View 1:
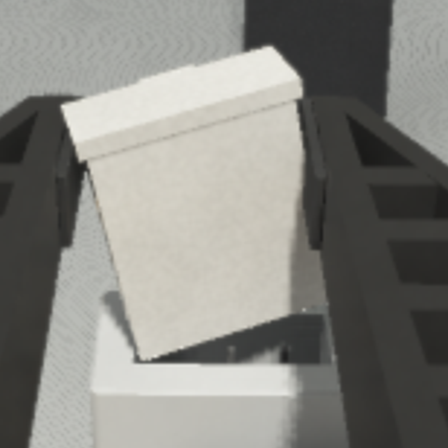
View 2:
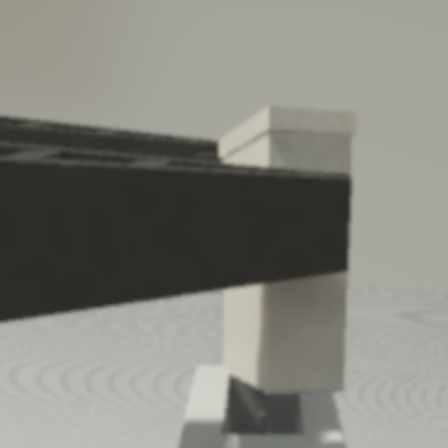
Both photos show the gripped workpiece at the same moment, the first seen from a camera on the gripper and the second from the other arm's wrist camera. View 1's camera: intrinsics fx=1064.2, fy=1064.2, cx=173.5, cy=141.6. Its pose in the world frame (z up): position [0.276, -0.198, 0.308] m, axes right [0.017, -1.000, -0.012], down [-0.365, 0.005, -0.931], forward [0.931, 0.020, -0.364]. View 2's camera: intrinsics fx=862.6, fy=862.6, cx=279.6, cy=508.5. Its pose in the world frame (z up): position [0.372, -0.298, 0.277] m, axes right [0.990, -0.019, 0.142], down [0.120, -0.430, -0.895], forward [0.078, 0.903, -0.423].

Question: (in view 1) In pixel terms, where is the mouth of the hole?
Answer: (231, 338)
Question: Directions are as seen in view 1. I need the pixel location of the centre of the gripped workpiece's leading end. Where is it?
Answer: (225, 311)
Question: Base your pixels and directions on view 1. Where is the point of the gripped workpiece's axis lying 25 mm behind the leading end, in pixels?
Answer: (182, 113)
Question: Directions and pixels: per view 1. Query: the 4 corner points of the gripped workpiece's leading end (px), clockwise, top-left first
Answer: (126, 317), (301, 263), (327, 304), (142, 363)
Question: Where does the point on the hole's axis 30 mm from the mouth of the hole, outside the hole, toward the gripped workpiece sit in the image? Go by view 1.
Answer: (238, 93)
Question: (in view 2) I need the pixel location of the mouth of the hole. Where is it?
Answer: (262, 401)
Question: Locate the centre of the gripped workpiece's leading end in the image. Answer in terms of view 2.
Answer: (278, 381)
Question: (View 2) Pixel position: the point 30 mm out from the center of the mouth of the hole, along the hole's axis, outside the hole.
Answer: (263, 120)
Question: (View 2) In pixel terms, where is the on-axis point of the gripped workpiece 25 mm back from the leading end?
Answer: (281, 151)
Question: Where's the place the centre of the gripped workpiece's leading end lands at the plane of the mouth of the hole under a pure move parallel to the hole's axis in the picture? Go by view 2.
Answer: (278, 399)
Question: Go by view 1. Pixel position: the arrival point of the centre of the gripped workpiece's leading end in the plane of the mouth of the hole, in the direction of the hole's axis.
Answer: (224, 327)
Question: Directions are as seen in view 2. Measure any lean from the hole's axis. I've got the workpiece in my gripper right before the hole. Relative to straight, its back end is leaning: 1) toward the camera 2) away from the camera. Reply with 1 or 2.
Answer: 2
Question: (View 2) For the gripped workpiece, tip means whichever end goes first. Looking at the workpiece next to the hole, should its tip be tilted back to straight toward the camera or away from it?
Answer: Its tip should be tilted back away from the camera.
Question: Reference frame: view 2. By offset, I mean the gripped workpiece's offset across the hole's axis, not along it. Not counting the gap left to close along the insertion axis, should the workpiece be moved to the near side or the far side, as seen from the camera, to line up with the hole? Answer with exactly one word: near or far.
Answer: near
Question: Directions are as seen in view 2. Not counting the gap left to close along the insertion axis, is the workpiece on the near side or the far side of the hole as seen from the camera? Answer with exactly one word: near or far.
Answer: far
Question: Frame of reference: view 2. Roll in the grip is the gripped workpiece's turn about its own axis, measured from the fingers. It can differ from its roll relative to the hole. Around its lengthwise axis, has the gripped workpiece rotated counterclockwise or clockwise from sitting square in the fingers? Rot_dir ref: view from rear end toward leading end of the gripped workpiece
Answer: Counterclockwise
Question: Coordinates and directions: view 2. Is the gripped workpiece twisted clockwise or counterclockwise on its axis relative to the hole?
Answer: Counterclockwise
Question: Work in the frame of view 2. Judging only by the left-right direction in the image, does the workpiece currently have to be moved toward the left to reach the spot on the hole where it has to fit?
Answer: Yes
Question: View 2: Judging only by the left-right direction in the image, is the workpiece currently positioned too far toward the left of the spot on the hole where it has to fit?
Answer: No
